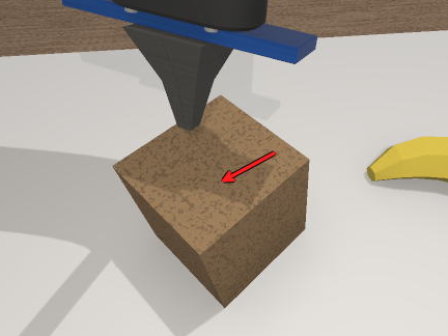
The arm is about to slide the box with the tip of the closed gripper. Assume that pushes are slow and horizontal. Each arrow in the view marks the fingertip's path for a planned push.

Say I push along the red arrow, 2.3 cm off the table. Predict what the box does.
It slides, and turns counterclockwise by about 20° (seen from above).
